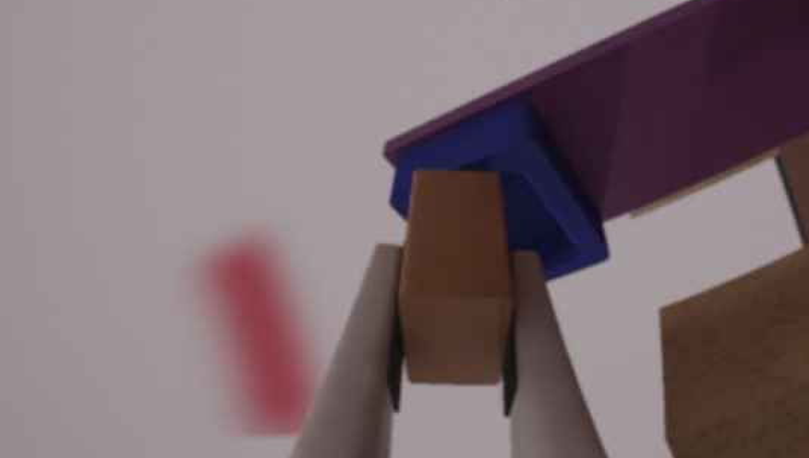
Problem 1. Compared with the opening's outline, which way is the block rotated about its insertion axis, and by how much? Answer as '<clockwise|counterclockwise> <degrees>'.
clockwise 34
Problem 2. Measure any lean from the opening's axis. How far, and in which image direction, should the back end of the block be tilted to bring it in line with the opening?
2° to the left
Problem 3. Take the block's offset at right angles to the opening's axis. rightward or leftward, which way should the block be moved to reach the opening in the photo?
rightward
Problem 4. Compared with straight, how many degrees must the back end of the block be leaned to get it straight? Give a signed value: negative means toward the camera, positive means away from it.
+6°
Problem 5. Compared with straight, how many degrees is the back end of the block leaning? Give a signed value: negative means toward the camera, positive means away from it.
-6°
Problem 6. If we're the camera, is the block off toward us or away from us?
toward us
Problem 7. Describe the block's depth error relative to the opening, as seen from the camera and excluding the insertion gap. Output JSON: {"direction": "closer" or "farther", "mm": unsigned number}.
{"direction": "closer", "mm": 10.6}
